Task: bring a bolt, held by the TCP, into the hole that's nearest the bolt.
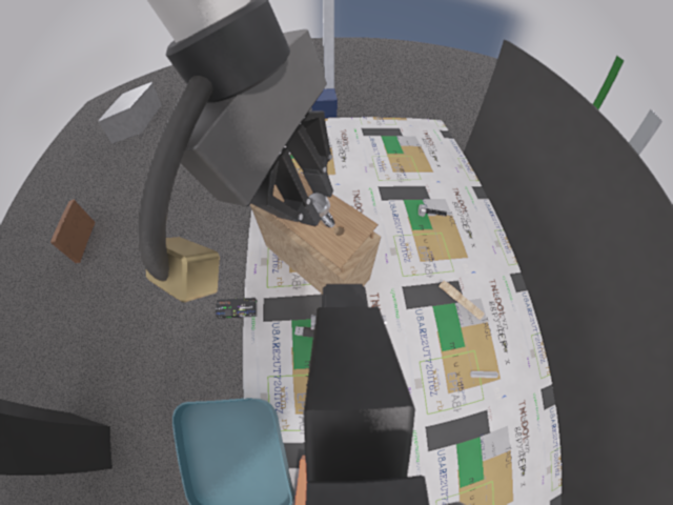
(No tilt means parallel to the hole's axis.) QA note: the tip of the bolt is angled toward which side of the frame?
Right
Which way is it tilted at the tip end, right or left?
right
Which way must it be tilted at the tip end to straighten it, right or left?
left
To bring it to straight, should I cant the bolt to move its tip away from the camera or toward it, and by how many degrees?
Tip toward the camera, 7°
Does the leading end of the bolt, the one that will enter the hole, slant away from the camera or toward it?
away
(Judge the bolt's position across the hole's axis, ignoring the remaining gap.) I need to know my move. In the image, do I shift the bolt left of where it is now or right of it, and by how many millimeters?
Right of it, 7 mm
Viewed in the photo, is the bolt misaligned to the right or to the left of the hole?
Left
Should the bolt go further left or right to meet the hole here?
right
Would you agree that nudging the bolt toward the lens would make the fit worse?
No
